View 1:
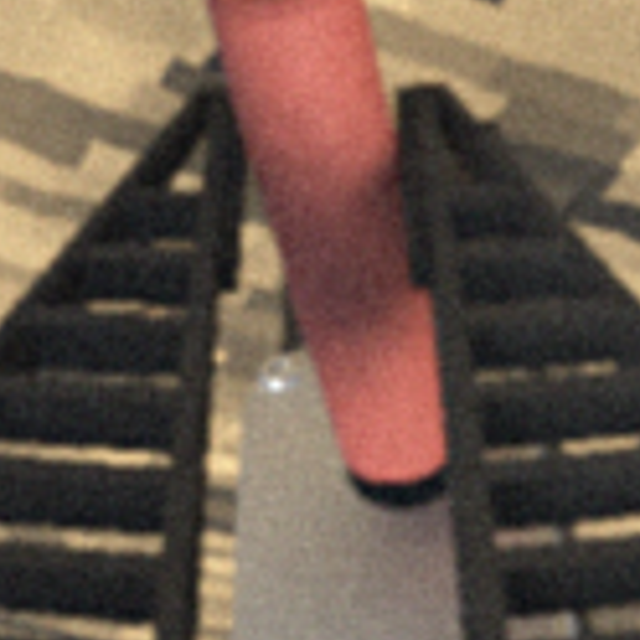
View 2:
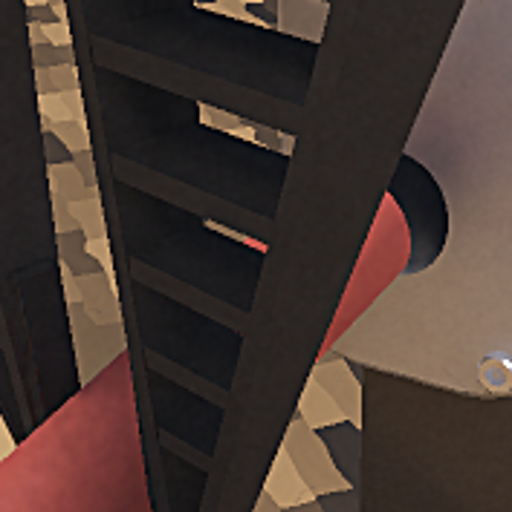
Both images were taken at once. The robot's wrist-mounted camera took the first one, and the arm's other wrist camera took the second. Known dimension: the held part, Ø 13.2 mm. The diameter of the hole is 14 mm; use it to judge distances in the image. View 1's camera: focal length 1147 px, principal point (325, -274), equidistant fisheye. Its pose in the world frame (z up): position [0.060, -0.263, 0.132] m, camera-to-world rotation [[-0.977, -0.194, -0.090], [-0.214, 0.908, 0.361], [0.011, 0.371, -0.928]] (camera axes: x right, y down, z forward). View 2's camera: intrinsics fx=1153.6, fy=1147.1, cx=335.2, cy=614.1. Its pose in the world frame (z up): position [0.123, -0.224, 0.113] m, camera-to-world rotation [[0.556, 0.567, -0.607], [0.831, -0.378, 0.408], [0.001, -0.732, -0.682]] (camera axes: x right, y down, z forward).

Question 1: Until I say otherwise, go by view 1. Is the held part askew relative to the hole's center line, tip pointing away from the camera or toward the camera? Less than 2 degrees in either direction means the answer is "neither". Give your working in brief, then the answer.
If it were straight, the held part would be seen about 34° from end-on
It's seen about 42° from end-on
Its back end leans 42 - 34 = 8° away from the camera, so its tip points toward the camera
Answer: toward
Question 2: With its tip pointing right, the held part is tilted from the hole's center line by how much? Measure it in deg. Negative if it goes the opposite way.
-4
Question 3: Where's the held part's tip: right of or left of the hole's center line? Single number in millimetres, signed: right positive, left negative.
+0.2
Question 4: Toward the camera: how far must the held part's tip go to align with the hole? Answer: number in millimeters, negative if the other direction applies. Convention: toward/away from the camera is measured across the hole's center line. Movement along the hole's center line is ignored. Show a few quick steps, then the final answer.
View 1: tip at (400, 441), hole at (406, 459)
View 2: tip at (360, 223), hole at (390, 213)
Let g be the gap along the axis, d the offset away from view 1's camera, and s the offset to the right in view 1
s ≈ 0.2 mm
In view 1 it looks 2.1 mm out along the axis: 0.54 g + 0.84 d = 2.1
In view 2 it looks -1.2 mm across the axis (down is positive): 0.87 d - 0.49 s = -1.2
Solving: g = 5.9 mm, d = -1.3 mm
Answer: -1.3
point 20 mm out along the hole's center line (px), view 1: (367, 364)
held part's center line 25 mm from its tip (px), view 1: (357, 279)
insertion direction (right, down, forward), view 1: [0.24, 0.90, 0.36]
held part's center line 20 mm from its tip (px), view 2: (253, 328)
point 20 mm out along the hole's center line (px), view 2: (295, 289)
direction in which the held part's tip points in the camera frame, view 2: [0.53, -0.68, 0.51]
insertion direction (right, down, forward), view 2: [0.50, -0.59, 0.64]
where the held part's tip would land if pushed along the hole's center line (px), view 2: (386, 202)
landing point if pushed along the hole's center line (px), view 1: (411, 466)
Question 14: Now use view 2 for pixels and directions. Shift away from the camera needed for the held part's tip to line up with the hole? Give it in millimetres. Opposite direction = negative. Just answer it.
+0.4
